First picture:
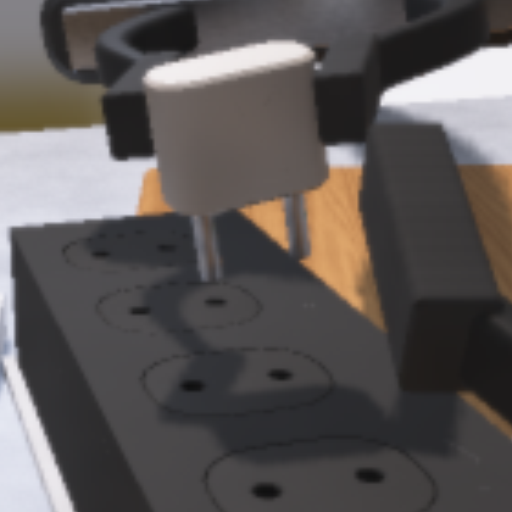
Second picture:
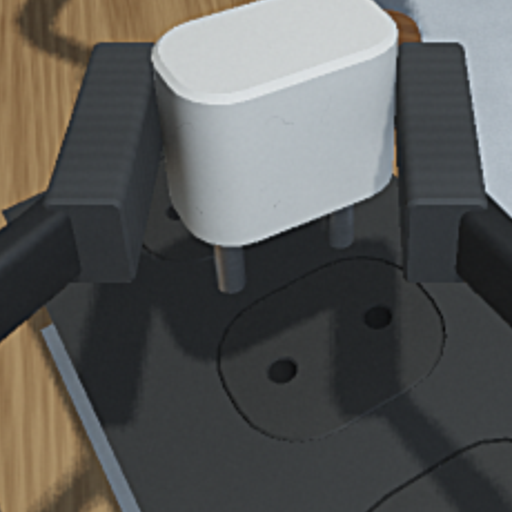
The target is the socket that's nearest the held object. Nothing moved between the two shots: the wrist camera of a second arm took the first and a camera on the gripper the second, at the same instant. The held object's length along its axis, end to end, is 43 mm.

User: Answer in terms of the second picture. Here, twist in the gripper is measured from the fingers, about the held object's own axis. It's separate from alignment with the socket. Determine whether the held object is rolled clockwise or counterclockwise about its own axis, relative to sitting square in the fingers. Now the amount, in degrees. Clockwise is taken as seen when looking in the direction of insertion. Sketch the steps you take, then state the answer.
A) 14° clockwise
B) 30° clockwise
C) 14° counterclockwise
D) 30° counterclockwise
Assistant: Across its lower end, its midline runs from [219, 290] to [351, 236]
Square in the fingers, that would run from [212, 262] to [361, 262]
So it's rolled about 30° counterclockwise
Answer: D

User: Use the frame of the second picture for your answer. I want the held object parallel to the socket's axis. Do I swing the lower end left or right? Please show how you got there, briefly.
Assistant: Lower end at [286, 262]
30 mm back along its center line: [279, 111]
If it were straight, that would be at [253, 125]
The difference has a component of 28.7 px right
At about 7.24 px/mm, that's 28.7 / 7.24 = 4.0 mm
Its top leans asin(4.0 / 30) = 8° that way, so its lower end points left
Answer: Right

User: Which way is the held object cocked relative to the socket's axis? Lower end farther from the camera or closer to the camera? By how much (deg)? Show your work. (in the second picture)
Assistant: If it were straight, the held object would be seen about 40° from end-on
It's seen about 44° from end-on
Its top leans 44 - 40 = 4° farther from the camera, so its lower end points closer to the camera
Answer: Closer, 4°
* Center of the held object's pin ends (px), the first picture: [256, 267]
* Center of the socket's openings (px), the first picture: [237, 379]
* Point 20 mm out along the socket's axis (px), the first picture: [237, 288]
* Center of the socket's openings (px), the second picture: [330, 342]
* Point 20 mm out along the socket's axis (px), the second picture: [314, 270]
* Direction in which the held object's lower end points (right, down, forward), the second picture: [0.00, 0.80, 0.61]
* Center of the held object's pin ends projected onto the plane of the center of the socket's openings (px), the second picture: [308, 351]
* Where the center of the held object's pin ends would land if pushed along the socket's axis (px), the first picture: [256, 378]
